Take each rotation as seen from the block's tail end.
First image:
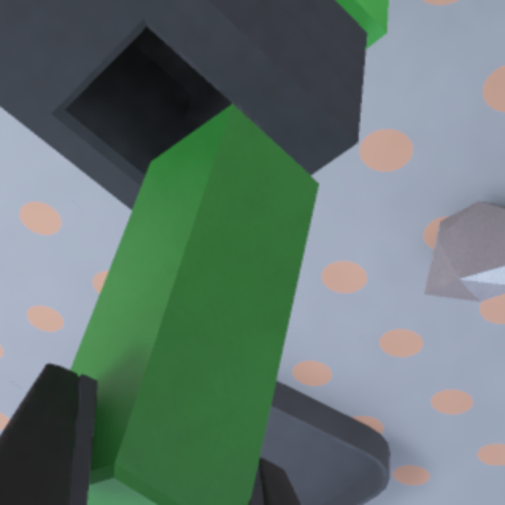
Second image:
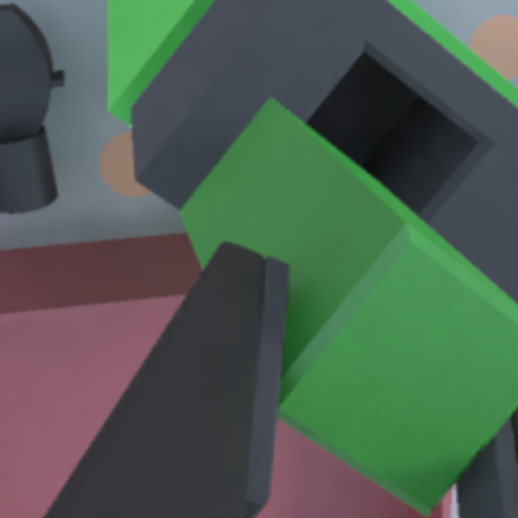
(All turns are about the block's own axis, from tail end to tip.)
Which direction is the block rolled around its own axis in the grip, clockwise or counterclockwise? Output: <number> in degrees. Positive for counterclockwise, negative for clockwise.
-12
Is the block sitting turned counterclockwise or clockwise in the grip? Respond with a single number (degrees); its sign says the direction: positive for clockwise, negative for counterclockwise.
12
